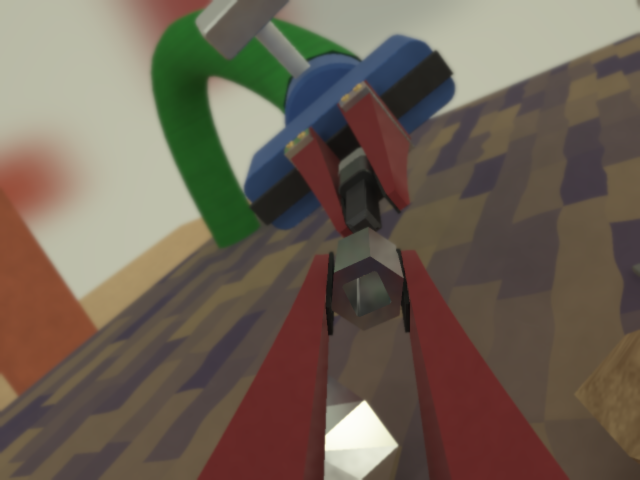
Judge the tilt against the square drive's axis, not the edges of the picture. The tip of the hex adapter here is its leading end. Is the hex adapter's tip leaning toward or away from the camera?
It's leaning away from the camera.
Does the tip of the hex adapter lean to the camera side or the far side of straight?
It leans to the far side, by 12°.
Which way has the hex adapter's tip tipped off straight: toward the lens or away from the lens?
Away from the lens, by 12°.
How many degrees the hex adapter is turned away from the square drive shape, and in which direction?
13° clockwise
